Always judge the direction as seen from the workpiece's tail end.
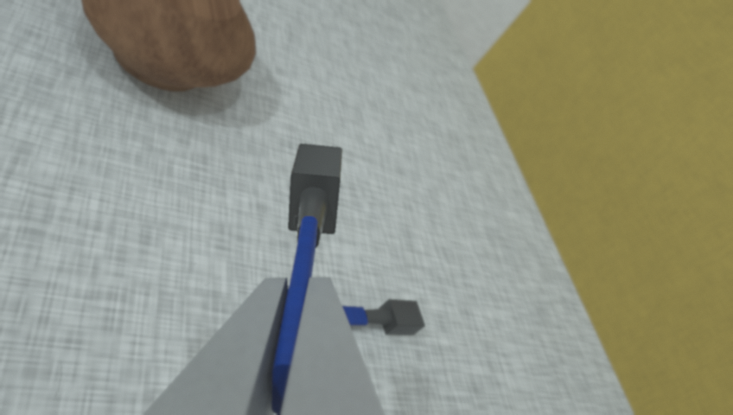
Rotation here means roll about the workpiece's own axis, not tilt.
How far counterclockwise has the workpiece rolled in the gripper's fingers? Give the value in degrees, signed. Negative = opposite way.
-7
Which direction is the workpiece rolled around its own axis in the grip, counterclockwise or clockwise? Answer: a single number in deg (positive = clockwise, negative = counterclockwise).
+7
